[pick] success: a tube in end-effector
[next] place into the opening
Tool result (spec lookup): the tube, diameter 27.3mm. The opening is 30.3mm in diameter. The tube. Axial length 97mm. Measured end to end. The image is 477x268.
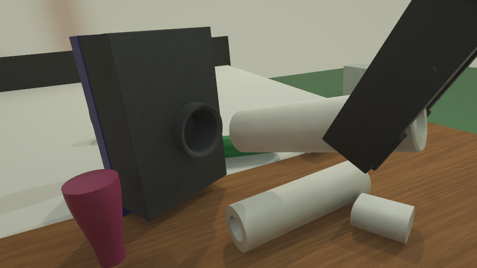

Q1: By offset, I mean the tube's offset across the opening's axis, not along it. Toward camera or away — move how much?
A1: 7.8 mm toward the camera.
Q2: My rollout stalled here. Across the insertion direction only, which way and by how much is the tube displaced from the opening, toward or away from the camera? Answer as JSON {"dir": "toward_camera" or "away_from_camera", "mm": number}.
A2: {"dir": "away_from_camera", "mm": 7.8}
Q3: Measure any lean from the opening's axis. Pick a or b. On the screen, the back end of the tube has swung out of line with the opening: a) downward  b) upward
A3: b
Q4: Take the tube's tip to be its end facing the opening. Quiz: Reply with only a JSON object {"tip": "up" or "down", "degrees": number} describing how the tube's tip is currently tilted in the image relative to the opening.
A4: {"tip": "down", "degrees": 11}
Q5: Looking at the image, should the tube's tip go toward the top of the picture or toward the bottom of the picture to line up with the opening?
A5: Down
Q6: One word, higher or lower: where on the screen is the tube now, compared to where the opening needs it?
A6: higher
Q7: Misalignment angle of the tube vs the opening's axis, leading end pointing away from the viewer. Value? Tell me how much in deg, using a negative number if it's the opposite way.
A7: 5
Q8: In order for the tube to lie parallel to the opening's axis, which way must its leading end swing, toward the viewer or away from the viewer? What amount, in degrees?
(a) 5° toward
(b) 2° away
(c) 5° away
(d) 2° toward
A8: a
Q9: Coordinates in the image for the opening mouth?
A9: [203, 131]
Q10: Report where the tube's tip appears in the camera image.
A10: [244, 130]
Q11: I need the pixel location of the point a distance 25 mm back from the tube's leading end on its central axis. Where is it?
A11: [276, 128]
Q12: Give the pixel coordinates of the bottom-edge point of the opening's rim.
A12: [199, 153]
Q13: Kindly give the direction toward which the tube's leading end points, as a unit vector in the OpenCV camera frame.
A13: [-0.73, 0.04, 0.68]
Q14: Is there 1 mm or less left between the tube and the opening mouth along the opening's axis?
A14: No
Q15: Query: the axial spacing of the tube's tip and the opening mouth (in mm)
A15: 27.9
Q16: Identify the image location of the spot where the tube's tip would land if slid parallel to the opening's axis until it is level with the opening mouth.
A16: [213, 125]
